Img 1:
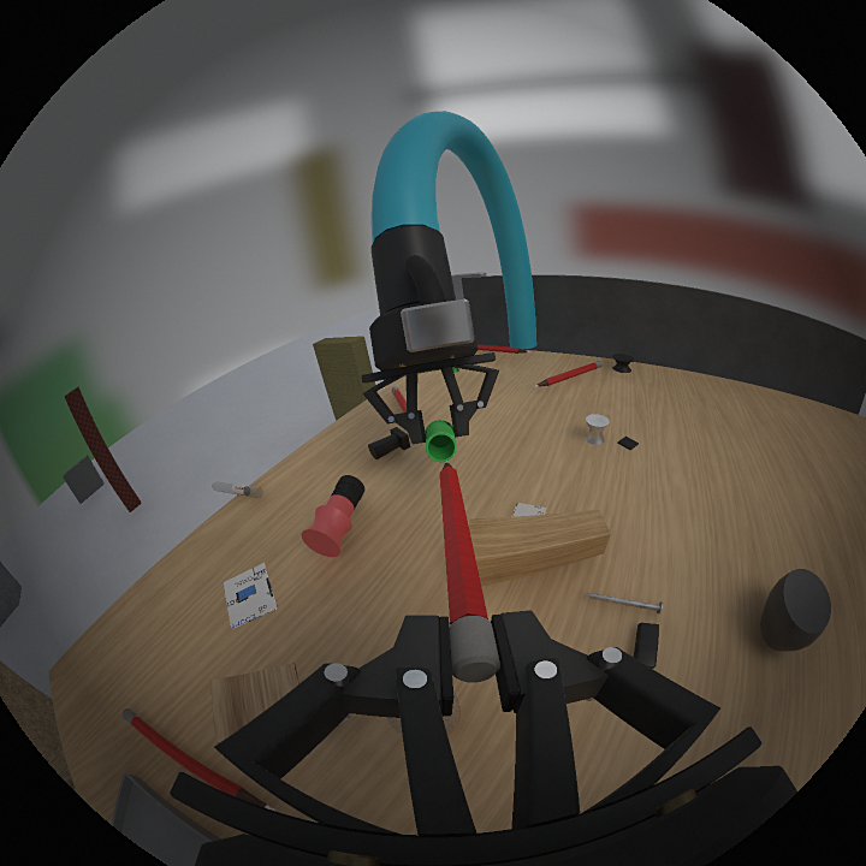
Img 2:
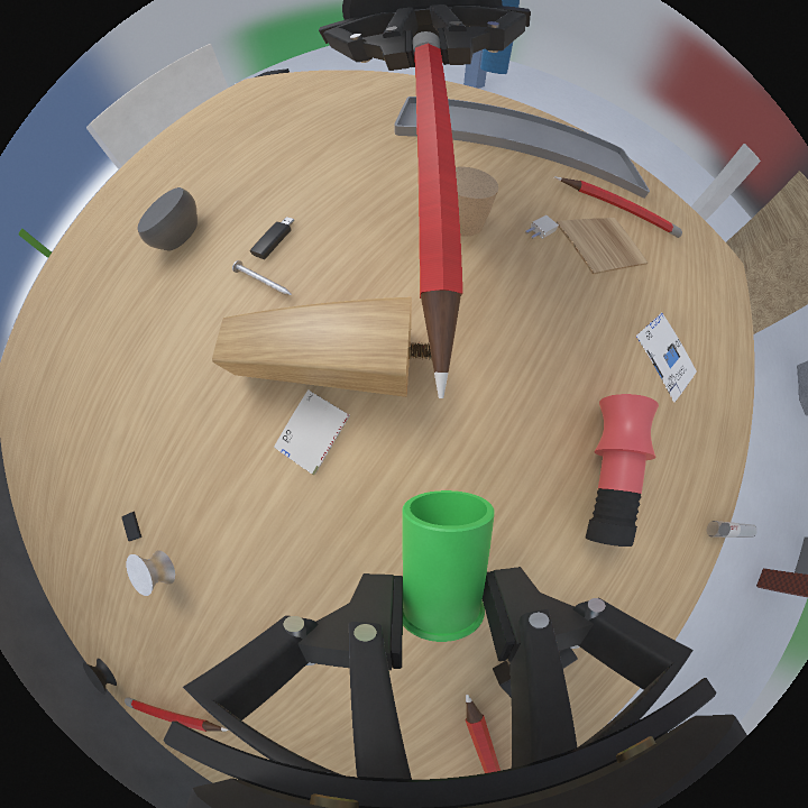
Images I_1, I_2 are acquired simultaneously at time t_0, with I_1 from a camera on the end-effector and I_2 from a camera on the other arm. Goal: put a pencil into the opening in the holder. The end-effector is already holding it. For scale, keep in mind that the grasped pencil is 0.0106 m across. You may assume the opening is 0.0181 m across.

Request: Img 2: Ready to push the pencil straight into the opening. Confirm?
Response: Yes. It's lined up and straight, so slide it straight in.
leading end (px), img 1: [446, 461]
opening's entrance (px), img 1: [441, 447]
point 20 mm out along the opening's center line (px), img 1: [442, 456]
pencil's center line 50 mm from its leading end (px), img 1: [451, 496]
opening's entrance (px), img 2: [448, 507]
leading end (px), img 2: [441, 398]
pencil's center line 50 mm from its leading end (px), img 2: [437, 196]
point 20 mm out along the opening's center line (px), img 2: [451, 423]
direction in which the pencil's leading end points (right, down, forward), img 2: [0.00, 1.00, 0.10]
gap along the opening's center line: 25.2 mm
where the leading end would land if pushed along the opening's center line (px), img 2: [438, 503]
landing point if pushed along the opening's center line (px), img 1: [445, 449]
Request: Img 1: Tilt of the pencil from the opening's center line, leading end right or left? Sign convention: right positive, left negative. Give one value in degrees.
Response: 0
